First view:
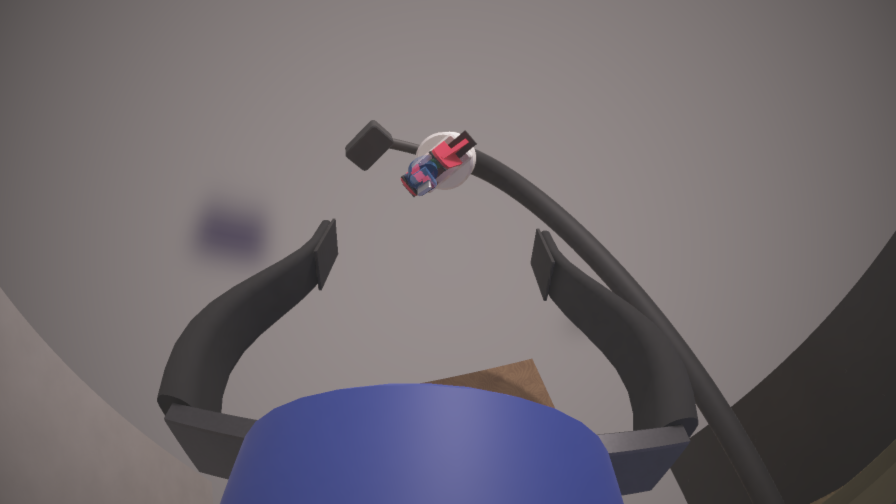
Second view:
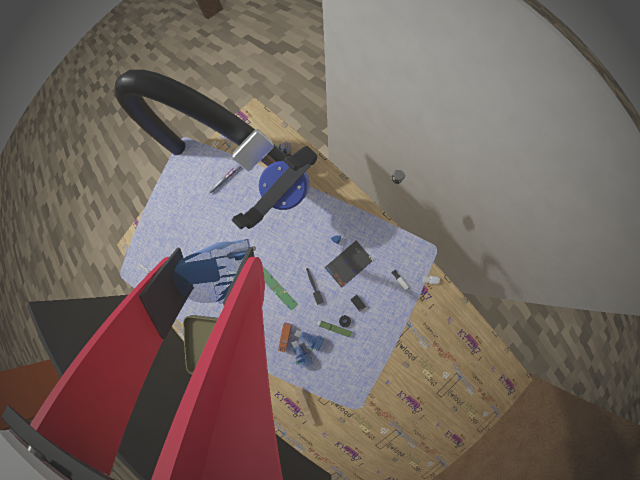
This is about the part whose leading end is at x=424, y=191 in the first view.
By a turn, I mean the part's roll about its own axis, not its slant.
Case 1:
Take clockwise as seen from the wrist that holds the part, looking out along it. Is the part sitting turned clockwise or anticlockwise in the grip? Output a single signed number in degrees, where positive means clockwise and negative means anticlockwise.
-8.2
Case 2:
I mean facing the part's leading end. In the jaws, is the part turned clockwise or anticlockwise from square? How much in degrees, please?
8.2° clockwise
